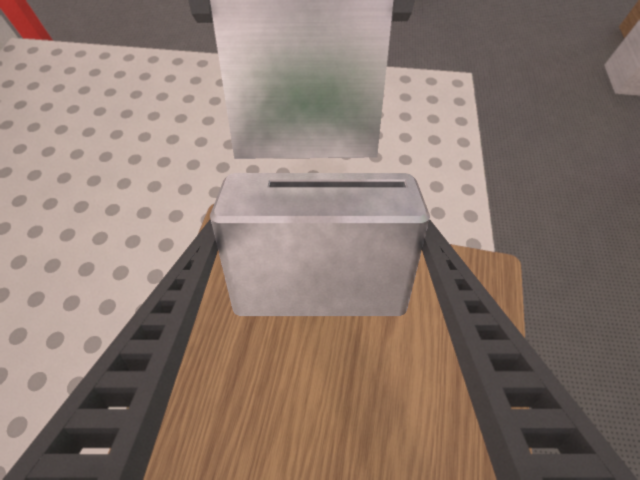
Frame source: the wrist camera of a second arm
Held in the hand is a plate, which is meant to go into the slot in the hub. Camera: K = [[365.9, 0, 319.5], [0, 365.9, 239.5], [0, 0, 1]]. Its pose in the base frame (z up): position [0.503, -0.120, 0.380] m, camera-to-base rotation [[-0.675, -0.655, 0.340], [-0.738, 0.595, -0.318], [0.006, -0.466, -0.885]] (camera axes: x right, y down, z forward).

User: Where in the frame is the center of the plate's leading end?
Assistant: (306, 156)
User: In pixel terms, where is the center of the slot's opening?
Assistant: (337, 183)
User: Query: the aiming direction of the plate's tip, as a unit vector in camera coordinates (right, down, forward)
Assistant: [0.00, 0.80, 0.60]
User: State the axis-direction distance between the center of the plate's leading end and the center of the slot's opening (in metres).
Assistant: 0.009 m
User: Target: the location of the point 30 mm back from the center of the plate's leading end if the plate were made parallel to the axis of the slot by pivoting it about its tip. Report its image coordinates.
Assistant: (303, 47)
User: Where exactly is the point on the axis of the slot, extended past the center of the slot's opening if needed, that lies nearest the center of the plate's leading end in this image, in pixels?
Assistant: (338, 157)
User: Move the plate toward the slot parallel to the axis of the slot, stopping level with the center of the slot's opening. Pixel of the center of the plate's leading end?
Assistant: (306, 182)
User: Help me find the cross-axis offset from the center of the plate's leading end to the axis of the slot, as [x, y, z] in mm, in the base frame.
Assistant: [-7.2, -6.6, 0.4]
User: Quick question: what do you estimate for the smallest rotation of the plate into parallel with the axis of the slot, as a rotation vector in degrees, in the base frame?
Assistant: [-2, -3, 0]
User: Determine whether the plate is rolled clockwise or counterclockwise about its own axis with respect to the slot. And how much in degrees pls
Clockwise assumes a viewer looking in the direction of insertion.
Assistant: counterclockwise, 1 degree
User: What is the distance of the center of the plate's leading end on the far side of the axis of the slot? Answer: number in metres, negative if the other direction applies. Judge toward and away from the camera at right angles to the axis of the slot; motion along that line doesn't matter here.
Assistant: 0.001
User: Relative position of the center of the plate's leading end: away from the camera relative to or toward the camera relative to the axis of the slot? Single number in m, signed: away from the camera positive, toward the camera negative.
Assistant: 0.001
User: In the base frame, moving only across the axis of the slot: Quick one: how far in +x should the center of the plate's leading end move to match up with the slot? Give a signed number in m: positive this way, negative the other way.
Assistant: -0.007
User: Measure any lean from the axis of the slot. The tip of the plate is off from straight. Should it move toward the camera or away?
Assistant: away
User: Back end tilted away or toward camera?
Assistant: away
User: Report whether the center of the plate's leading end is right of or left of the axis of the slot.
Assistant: left
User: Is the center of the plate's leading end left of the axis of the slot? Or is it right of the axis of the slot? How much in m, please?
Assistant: left, 0.010 m
